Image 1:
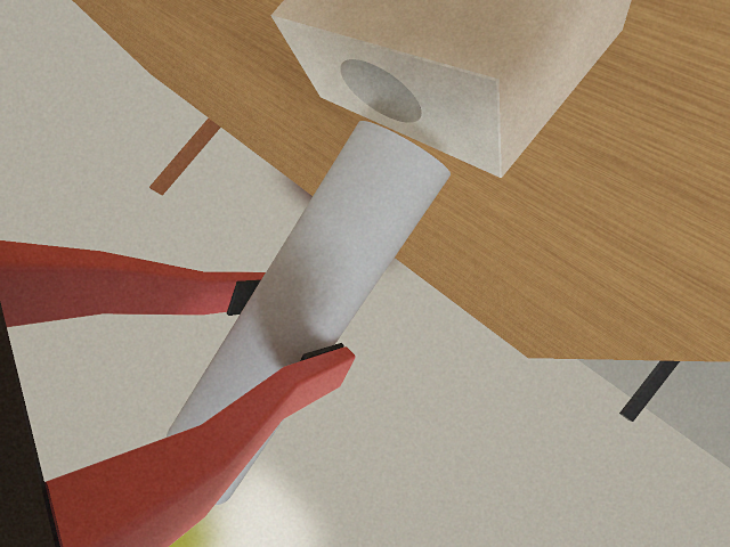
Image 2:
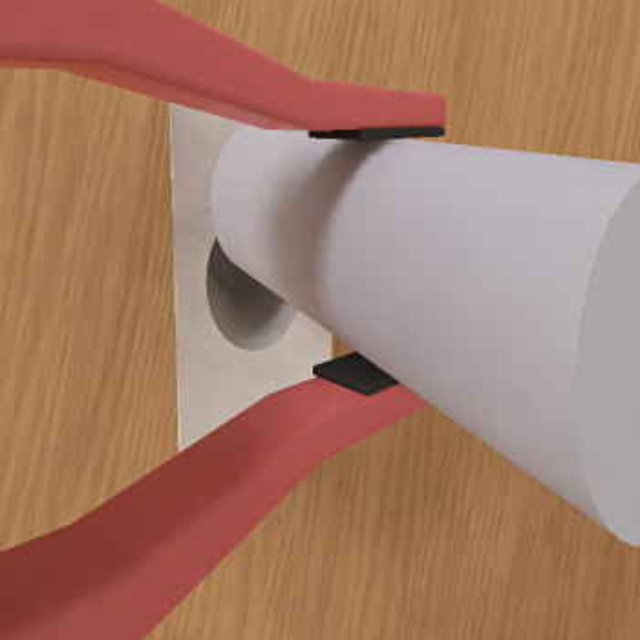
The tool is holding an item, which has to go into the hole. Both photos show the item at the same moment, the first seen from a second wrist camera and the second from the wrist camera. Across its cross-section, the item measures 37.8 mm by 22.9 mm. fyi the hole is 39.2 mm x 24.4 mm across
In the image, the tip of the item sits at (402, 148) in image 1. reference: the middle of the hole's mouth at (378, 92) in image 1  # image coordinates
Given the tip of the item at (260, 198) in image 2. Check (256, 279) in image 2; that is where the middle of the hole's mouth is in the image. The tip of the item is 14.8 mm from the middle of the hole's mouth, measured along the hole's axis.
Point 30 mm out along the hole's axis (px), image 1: (324, 156)
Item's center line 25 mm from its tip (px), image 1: (359, 214)
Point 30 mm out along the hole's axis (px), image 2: (265, 308)
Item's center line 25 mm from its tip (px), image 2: (293, 211)
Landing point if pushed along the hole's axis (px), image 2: (256, 191)
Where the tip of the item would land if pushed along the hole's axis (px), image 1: (431, 113)
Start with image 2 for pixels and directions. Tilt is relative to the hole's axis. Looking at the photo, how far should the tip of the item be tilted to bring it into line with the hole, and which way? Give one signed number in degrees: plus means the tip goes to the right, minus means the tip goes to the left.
12°
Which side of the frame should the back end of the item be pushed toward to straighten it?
Left
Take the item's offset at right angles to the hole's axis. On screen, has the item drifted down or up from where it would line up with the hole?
Up
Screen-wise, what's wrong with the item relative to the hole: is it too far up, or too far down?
It's too far up on the screen.
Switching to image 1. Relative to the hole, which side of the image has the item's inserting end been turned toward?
Left
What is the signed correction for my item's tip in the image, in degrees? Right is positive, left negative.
8°
